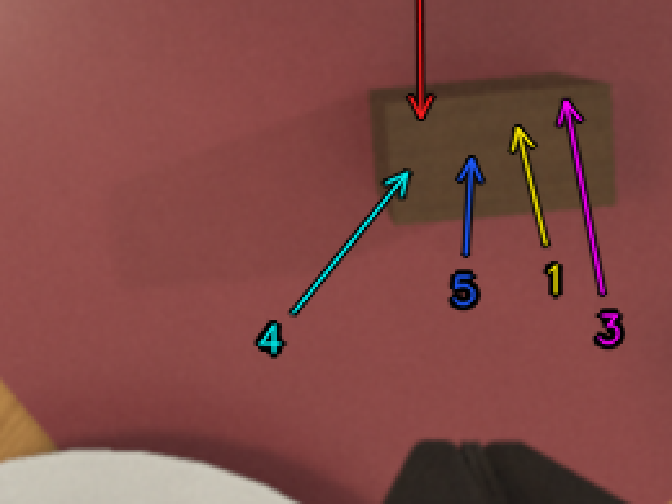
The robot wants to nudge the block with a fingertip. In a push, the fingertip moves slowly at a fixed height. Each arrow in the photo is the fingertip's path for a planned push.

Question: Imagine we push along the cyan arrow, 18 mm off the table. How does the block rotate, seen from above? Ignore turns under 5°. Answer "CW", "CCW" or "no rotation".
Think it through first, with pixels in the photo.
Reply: The push goes from (293, 312) to (406, 173).
In the photo, it goes mostly up.
The center of mass is at (481, 142). Projected to the push's height, it's at (477, 140).
The push's line passes left of the center of mass.
Pushing up, left of the center of mass, turns it clockwise.
Answer: CW
